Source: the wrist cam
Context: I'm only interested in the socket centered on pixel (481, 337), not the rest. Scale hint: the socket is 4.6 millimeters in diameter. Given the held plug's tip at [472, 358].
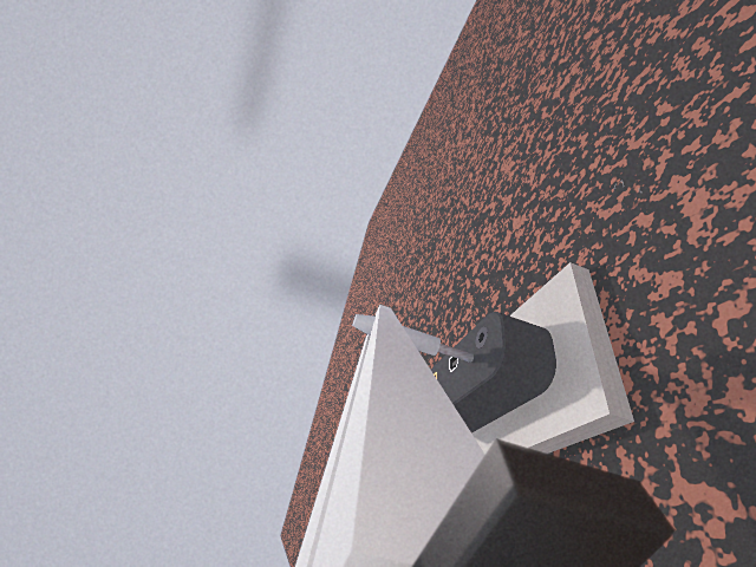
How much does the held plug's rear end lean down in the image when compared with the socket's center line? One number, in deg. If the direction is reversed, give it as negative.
-1
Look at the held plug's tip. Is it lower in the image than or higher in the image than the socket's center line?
Lower
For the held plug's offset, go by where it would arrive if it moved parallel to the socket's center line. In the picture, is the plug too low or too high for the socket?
It's too low in the picture.
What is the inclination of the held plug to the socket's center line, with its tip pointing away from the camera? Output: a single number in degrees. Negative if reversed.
-2
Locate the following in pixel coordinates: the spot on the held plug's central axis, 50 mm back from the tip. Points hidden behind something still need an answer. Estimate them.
[368, 324]
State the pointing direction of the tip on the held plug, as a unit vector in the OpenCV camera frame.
[0.94, 0.32, 0.14]
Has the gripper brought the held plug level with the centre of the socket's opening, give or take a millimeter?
Yes
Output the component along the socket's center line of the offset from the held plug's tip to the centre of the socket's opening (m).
0.0002 m
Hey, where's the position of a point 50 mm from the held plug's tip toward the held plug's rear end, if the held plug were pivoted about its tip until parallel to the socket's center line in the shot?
[369, 325]
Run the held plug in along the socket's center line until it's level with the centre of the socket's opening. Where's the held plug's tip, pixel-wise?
[473, 358]
